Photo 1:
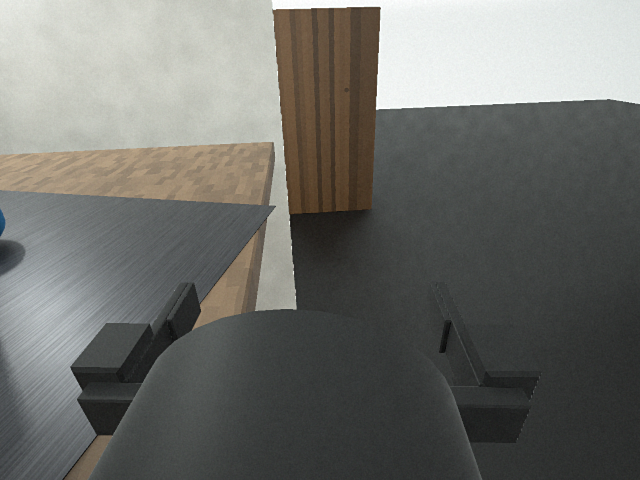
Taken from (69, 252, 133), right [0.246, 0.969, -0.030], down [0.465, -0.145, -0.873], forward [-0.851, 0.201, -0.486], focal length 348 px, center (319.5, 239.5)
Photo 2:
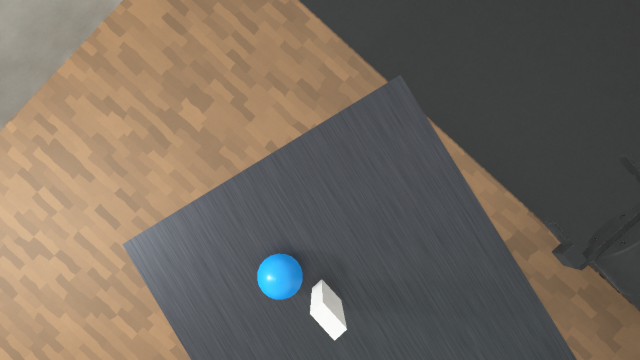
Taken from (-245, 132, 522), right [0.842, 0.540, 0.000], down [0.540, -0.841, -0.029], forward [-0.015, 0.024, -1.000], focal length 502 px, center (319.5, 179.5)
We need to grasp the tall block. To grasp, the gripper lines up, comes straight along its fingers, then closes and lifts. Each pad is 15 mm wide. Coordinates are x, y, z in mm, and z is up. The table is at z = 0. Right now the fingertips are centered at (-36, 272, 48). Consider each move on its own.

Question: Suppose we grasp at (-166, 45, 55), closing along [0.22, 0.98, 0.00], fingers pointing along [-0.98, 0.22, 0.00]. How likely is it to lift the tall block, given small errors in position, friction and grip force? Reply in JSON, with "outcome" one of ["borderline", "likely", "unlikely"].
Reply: {"outcome": "unlikely"}

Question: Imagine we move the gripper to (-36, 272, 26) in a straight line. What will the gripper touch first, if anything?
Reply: The table

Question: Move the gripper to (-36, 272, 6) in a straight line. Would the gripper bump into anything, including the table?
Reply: Yes.

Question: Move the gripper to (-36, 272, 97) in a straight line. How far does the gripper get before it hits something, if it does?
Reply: All the way
